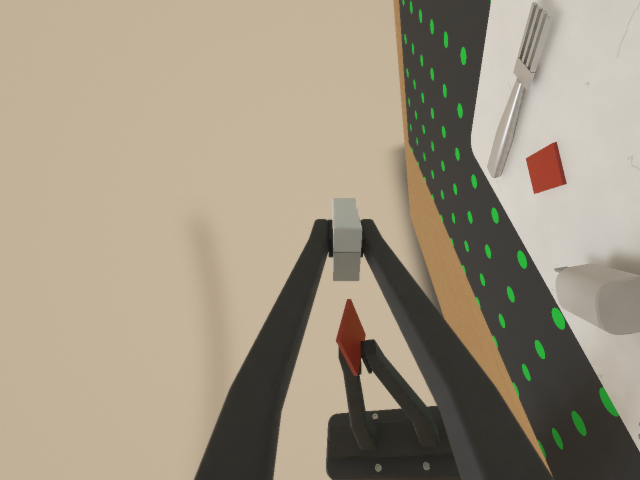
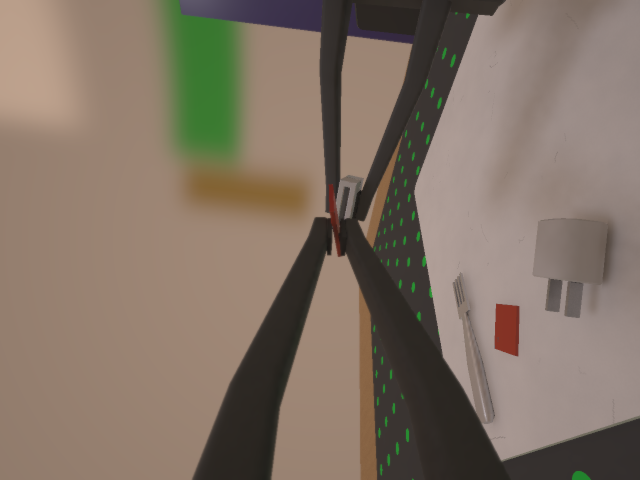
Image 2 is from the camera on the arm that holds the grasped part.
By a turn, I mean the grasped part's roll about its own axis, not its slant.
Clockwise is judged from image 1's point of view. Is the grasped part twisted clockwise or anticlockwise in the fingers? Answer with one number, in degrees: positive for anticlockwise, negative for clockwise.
-12.5

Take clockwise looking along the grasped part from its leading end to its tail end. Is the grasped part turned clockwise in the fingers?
Yes

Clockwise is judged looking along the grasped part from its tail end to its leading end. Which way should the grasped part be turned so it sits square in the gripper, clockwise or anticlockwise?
Clockwise

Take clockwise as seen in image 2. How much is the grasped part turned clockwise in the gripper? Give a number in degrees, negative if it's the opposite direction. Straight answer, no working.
-12.5
